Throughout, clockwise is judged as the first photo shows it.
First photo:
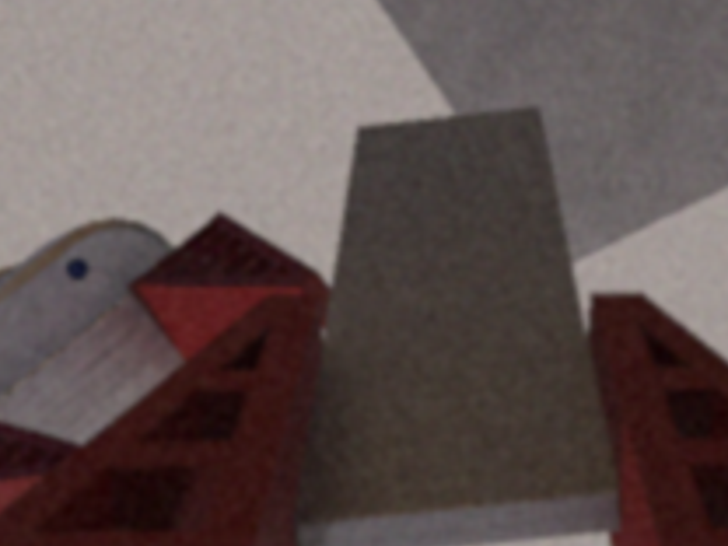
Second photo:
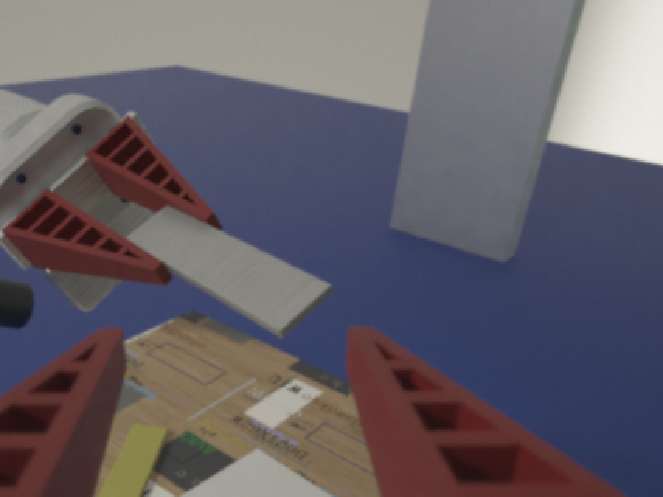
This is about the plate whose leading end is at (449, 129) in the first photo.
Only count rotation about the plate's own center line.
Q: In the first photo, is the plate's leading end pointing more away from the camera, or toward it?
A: away
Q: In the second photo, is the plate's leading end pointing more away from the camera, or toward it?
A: toward
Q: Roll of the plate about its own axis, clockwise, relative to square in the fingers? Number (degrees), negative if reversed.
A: -6
